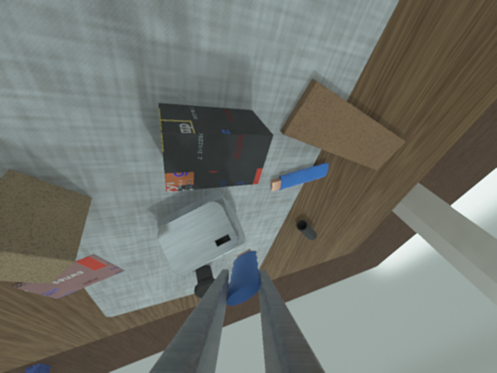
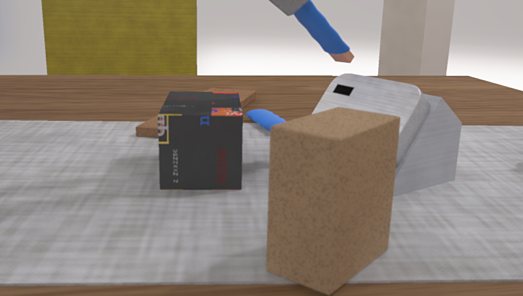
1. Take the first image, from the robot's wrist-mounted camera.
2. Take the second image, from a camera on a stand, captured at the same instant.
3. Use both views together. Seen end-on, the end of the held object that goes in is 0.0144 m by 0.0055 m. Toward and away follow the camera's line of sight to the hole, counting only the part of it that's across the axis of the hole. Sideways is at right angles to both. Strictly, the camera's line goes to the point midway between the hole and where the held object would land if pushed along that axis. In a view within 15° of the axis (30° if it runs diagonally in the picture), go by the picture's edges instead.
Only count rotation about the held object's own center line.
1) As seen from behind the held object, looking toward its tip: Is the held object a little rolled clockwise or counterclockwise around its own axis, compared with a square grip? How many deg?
30° counterclockwise
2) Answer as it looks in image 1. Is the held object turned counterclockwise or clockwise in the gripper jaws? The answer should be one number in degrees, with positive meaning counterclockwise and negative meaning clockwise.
30
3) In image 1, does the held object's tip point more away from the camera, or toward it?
Away
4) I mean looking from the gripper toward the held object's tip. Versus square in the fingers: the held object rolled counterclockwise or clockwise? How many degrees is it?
30° counterclockwise
